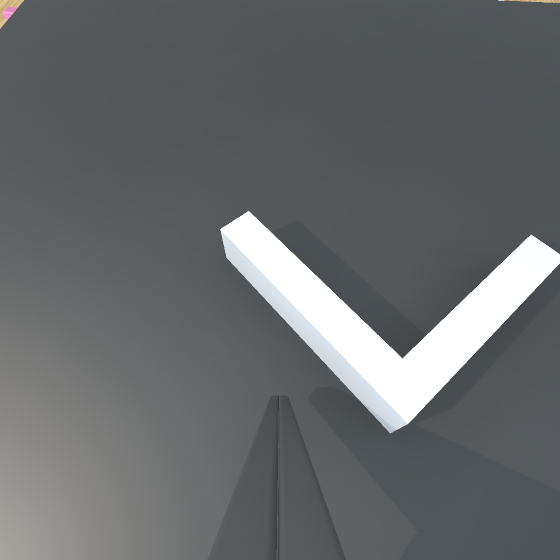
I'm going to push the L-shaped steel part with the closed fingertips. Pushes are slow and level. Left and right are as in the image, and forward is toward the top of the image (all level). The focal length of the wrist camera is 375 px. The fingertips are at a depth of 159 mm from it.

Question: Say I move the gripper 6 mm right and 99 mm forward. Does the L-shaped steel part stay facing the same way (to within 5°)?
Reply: No.
